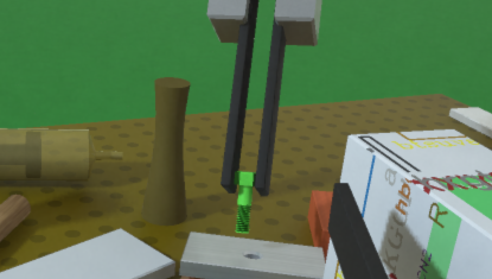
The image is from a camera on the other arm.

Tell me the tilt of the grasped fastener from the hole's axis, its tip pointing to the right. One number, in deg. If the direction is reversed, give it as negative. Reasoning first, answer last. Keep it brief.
Tip at (242, 232)
20 mm back along its center line: (246, 175)
If it were straight, that would be at (248, 177)
The difference has a component of 2.1 px to the left
At about 2.88 px/mm, that's 2.1 / 2.88 = 0.7 mm
Its rear end leans asin(0.7 / 20) = 2° that way, so its tip points to the right
Answer: 2

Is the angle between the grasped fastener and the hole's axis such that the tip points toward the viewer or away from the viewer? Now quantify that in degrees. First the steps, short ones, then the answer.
Tip at (242, 232)
20 mm back along its center line: (246, 175)
If it were straight, that would be at (248, 177)
The difference has a component of 3.2 px away from the viewer
At about 0.74 px/mm, that's 3.2 / 0.74 = 4.3 mm
Its rear end leans asin(4.3 / 20) = 12° that way, so its tip points toward the viewer
Answer: Toward, 12°

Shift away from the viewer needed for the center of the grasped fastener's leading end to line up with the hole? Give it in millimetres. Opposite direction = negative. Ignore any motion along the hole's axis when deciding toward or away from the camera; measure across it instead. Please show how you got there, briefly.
Tip at (242, 232), hole at (252, 254)
Gap along the axis ≈ 7.1 mm
Pushed straight in, it lands at (240, 250)
Its miss has a component of 2.4 px away from the viewer
Scale that way ≈ 1.01 px/mm
Offset = 2.4 / 1.01 = 2.4 mm
Answer: -2.4
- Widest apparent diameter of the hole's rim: 17 px
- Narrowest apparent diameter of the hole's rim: 6 px
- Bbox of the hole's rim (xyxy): [244, 251, 260, 258]
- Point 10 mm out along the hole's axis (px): (256, 228)
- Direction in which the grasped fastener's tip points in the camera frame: [-0.07, 1.00, 0.06]
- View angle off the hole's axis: 69°
